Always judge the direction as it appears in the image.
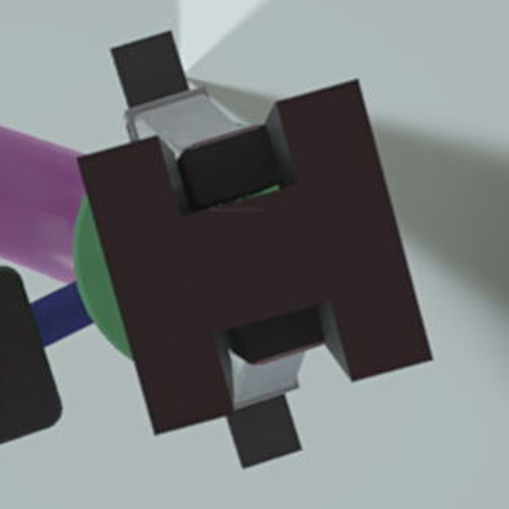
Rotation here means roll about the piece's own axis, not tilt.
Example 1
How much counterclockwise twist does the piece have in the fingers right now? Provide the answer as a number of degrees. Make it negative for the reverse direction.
-2
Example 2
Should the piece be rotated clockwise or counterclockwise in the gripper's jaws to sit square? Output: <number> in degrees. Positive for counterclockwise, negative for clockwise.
2
